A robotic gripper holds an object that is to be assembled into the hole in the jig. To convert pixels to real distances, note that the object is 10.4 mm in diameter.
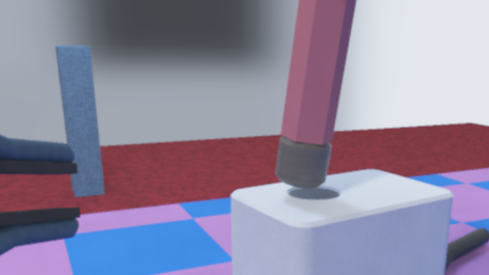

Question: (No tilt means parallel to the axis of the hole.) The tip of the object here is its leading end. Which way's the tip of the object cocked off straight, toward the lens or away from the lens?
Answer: Away
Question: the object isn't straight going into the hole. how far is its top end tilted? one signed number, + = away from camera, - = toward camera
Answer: -3°
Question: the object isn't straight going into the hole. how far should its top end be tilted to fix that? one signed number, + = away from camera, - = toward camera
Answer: +3°
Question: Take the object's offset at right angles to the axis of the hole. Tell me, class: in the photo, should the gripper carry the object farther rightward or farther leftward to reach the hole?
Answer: It should carry it farther rightward.
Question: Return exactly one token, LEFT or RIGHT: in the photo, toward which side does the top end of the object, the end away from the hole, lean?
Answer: RIGHT
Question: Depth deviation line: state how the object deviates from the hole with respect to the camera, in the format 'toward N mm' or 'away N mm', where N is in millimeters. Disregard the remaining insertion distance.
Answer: toward 4 mm
